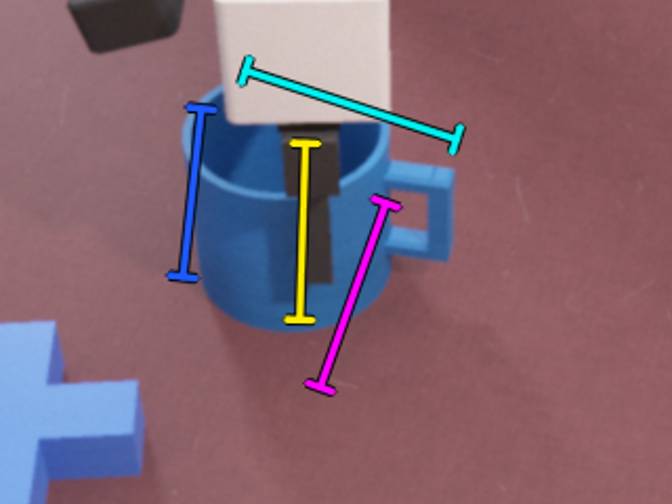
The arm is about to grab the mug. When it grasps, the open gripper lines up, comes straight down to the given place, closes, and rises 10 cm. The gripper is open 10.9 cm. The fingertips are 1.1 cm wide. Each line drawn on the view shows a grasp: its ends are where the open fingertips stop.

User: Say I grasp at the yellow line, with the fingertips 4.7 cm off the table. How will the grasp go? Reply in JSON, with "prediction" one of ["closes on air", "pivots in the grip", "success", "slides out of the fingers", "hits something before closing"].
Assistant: {"prediction": "success"}
